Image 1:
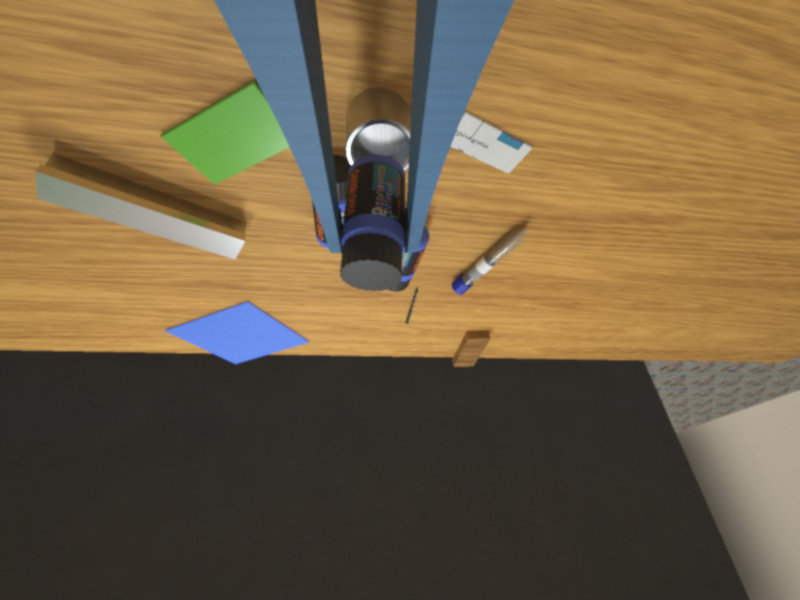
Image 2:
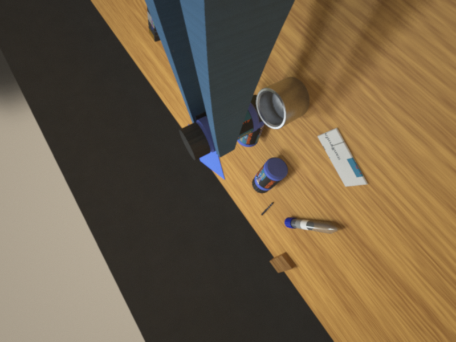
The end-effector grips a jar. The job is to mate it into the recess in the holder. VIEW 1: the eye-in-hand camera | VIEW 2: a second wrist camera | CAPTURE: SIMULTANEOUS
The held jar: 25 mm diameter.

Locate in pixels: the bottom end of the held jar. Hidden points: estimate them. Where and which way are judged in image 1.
[377, 173]

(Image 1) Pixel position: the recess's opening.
[381, 152]

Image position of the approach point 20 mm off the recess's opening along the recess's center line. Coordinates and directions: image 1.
[383, 180]

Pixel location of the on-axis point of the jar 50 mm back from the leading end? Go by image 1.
[371, 270]

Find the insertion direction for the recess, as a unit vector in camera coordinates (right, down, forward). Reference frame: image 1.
[-0.07, -0.84, 0.54]

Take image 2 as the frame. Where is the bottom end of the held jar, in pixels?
[250, 114]

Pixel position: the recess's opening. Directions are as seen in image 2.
[270, 109]

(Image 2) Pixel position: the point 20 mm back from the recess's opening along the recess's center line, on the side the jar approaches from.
[250, 119]

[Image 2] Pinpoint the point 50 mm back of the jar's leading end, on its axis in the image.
[191, 143]

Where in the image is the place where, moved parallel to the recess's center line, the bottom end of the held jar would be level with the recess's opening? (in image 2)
[268, 105]

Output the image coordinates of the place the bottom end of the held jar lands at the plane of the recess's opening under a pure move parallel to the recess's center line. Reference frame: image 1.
[375, 147]

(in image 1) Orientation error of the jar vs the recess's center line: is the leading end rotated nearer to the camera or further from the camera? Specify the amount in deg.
Nearer, 6°

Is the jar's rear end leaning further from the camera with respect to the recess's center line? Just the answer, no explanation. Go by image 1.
Yes

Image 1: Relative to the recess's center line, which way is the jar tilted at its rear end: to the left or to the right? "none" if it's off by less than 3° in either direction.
Left

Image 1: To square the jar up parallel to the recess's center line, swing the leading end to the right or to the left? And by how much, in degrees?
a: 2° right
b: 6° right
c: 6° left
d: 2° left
c

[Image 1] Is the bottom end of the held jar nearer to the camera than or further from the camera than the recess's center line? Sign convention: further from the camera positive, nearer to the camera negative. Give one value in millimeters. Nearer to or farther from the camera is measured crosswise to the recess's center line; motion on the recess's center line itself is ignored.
-2.5

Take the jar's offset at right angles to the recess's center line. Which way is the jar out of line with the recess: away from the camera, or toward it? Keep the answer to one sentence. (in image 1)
It is out of line toward the camera.
